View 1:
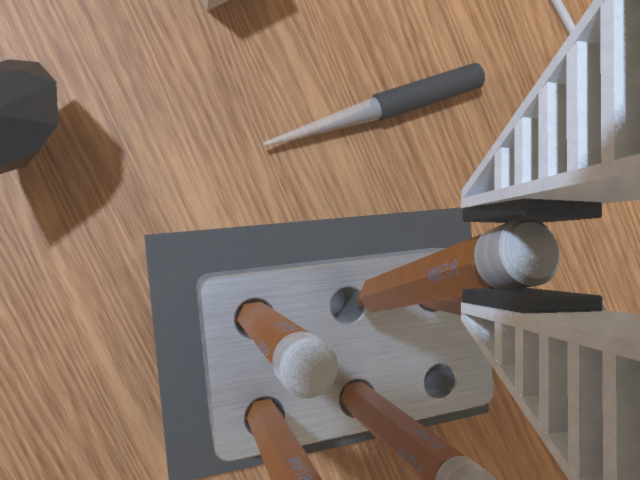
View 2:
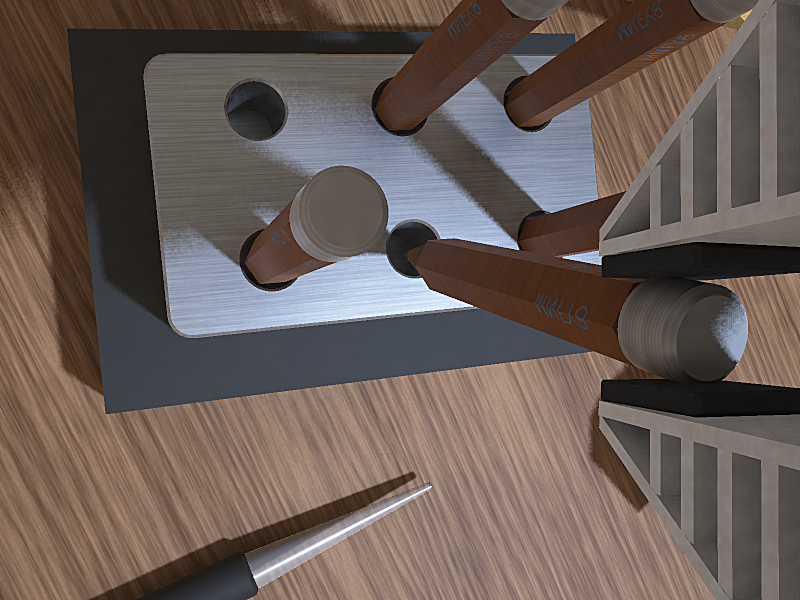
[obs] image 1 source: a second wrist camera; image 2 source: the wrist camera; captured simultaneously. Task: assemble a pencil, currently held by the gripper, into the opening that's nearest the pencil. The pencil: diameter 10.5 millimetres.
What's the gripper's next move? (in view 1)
Tilt the pencil's tail end 9° down in the image and 5° away from the camera, pivoting on its leading end. Move the pencil 2 mm down in the image and 2 mm toward the camera. Then push it straight in.
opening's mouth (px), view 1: (348, 305)
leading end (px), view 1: (356, 301)
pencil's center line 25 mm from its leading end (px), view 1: (383, 293)
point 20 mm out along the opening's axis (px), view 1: (371, 312)
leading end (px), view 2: (407, 254)
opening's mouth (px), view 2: (414, 248)
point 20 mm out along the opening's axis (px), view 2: (447, 238)
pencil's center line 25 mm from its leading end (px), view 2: (453, 267)
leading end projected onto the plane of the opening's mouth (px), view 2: (404, 254)
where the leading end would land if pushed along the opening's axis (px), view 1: (354, 300)

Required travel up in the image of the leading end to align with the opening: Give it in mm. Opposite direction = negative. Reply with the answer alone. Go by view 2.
1

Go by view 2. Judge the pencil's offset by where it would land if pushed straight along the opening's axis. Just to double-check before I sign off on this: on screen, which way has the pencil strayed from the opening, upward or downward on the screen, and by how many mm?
Downward, 1 mm

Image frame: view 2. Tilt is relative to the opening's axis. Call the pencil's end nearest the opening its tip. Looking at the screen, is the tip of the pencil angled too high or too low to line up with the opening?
Too high

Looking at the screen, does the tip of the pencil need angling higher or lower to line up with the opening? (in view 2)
Lower
